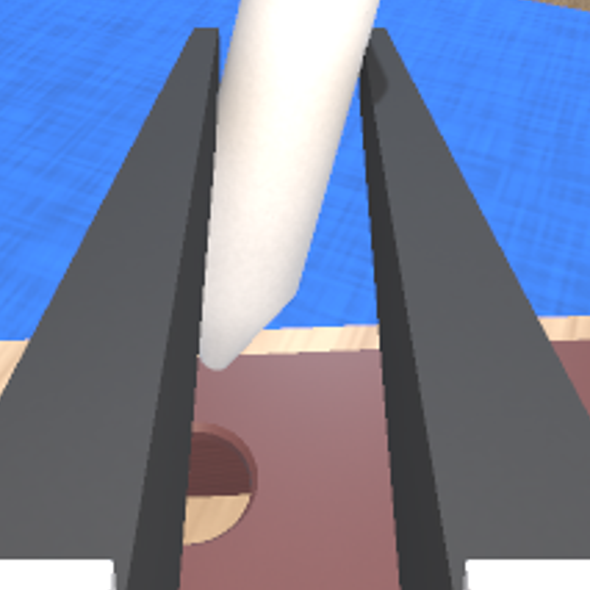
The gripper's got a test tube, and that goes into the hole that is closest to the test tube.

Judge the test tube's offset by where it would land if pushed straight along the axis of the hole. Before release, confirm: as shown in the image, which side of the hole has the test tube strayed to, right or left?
Right
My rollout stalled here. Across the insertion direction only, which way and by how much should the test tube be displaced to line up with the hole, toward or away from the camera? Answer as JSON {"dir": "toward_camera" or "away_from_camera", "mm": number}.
{"dir": "toward_camera", "mm": 1.5}
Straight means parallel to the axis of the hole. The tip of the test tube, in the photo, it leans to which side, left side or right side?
left
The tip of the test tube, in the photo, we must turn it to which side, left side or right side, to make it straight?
right
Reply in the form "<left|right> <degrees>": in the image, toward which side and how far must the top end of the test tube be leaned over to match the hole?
left 14.1
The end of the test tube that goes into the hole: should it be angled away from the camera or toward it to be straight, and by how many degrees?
Away from the camera, 4.9°
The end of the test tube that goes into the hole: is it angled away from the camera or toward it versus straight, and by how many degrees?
Toward the camera, 4.9°
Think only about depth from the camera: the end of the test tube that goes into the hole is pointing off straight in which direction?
Toward the camera
